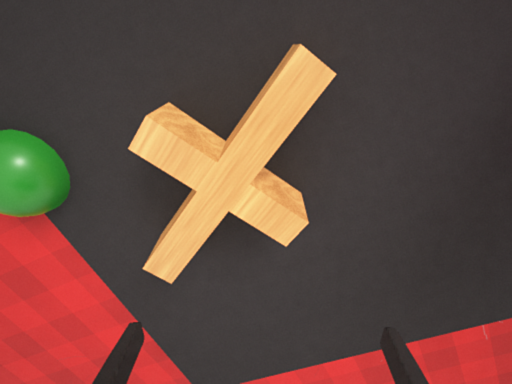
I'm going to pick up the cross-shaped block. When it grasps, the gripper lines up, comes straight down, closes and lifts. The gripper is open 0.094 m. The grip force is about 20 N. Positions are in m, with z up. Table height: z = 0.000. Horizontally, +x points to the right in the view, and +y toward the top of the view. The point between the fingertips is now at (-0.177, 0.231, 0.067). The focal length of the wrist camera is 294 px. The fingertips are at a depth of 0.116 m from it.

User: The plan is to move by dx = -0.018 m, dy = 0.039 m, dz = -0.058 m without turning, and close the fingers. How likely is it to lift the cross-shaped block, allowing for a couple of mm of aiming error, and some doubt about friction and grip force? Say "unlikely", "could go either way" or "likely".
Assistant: likely

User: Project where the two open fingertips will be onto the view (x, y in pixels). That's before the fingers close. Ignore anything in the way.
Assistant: (137, 179) and (320, 181)

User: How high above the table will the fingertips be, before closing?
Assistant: 0.009 m
